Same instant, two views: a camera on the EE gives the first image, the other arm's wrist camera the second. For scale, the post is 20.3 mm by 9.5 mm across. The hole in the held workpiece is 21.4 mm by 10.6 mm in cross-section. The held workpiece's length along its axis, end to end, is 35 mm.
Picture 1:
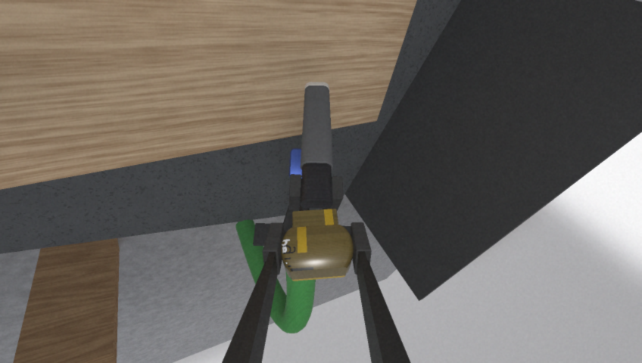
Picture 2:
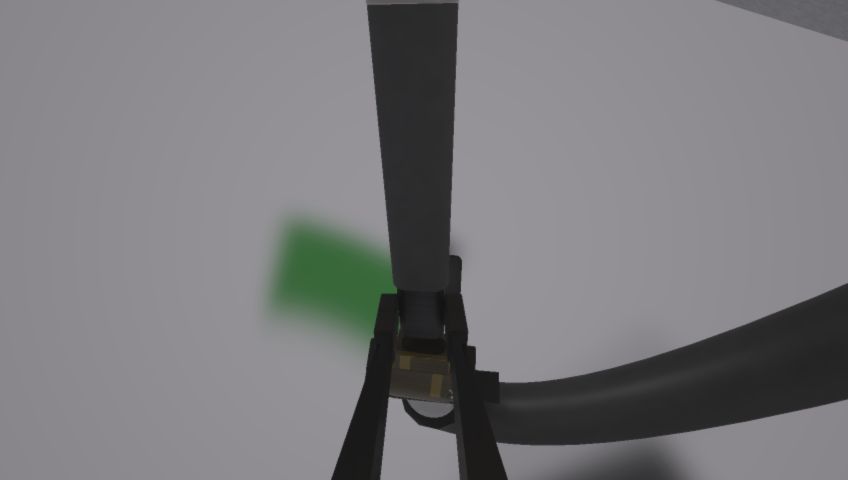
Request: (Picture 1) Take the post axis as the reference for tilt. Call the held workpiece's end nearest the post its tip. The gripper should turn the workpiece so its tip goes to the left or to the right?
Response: So the tip goes to the right.
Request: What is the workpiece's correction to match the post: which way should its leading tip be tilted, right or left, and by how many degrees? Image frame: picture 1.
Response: Right, 4 degrees
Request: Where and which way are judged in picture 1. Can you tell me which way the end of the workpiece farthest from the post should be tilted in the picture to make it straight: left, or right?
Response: Left
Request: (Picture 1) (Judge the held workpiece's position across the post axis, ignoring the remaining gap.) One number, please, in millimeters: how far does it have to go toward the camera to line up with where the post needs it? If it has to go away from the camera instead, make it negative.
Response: +2.0 mm
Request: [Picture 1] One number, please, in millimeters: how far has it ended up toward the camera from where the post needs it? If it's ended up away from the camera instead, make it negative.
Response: -2.0 mm
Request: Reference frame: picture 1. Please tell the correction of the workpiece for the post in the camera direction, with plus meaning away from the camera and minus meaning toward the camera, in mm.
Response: -2.0 mm
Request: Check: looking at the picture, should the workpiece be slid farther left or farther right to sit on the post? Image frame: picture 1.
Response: Farther right
